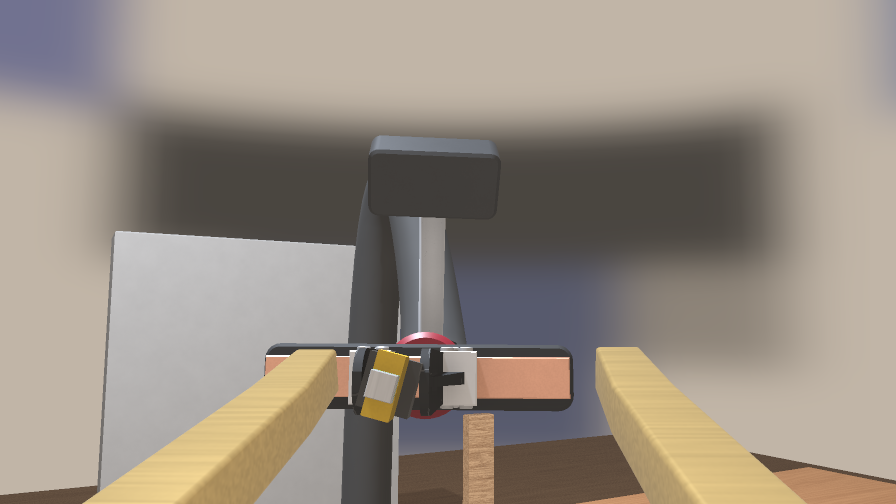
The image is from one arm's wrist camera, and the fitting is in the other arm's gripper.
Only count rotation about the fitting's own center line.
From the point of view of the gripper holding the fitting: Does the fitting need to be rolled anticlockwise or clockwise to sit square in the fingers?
Clockwise
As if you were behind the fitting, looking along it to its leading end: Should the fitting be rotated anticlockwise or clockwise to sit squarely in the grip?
Clockwise
